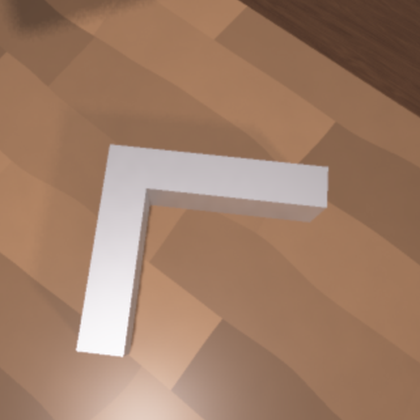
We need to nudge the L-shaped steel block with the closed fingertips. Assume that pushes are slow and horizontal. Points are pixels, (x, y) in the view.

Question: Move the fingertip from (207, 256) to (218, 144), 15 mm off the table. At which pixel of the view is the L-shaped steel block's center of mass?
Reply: (174, 220)

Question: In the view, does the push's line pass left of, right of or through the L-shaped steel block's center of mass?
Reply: Right of it

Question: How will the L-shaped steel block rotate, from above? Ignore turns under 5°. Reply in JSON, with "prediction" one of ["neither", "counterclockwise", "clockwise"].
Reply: {"prediction": "counterclockwise"}
